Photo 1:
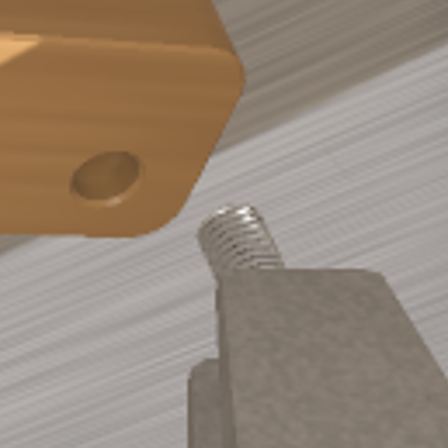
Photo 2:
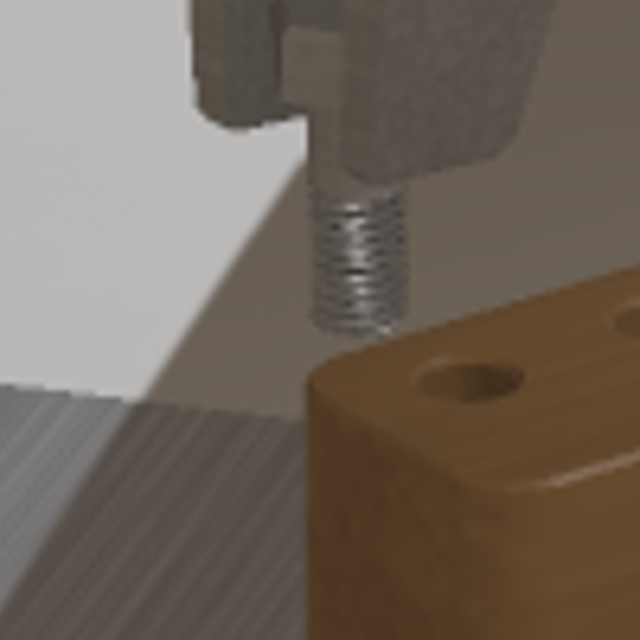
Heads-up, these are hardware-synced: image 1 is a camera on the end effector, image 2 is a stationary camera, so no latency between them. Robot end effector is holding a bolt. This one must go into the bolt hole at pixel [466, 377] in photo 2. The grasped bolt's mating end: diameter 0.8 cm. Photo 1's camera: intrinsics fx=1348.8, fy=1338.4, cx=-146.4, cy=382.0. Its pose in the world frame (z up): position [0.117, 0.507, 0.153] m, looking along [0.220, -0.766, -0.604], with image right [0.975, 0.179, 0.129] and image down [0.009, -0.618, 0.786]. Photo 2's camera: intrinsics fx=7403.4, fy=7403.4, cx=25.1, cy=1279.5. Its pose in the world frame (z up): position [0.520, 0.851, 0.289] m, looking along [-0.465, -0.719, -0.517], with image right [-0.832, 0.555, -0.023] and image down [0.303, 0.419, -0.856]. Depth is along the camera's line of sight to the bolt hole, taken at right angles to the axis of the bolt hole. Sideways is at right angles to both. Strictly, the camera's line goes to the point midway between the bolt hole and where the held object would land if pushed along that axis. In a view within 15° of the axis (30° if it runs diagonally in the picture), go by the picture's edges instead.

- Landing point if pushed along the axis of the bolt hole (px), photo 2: (358, 422)
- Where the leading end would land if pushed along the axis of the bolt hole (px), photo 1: (205, 173)
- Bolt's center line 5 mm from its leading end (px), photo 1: (242, 256)
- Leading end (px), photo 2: (358, 318)
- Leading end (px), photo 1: (227, 226)
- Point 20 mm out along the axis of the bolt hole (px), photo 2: (468, 150)
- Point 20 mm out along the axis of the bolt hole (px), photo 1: (150, 301)

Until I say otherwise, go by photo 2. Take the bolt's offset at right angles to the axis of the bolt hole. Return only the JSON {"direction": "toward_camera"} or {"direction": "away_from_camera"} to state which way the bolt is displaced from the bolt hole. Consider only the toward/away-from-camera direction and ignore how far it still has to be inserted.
{"direction": "toward_camera"}

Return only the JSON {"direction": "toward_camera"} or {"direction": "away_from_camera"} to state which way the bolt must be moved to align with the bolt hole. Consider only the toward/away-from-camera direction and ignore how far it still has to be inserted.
{"direction": "away_from_camera"}
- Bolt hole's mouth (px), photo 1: (107, 180)

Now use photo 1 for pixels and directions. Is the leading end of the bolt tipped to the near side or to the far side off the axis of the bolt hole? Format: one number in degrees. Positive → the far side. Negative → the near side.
0
